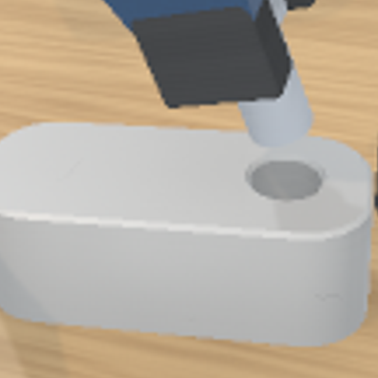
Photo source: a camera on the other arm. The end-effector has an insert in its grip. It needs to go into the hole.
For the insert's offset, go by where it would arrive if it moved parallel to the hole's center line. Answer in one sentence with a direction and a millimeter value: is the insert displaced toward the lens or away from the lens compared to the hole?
It is displaced 1.5 mm away from the lens.
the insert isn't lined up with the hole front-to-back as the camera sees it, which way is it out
back, away from the camera
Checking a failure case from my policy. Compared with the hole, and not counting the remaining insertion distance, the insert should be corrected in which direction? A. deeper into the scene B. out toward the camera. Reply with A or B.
B
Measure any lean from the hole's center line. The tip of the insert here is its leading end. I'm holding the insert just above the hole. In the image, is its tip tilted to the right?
Yes
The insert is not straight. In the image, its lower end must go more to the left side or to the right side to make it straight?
left
